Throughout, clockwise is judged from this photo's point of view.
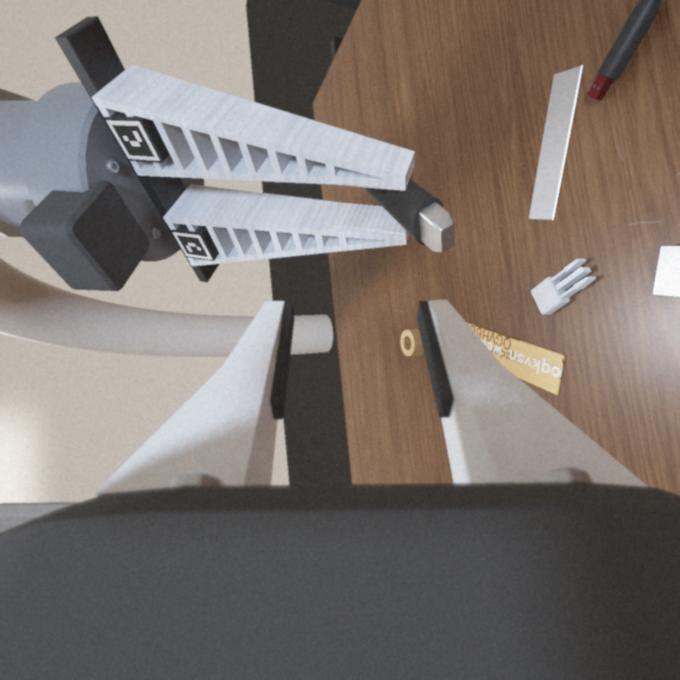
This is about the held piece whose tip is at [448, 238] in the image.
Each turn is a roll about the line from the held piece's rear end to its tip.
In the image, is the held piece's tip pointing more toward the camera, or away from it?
toward
